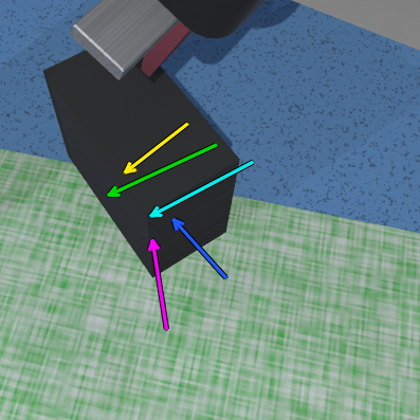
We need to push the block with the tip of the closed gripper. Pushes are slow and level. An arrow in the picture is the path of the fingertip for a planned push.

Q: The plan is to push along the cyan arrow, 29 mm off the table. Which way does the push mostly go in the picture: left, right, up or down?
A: left

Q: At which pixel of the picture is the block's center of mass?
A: (141, 157)

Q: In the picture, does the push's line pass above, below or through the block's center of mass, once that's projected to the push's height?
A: Below it

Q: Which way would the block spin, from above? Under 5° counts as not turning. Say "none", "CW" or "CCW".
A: CW
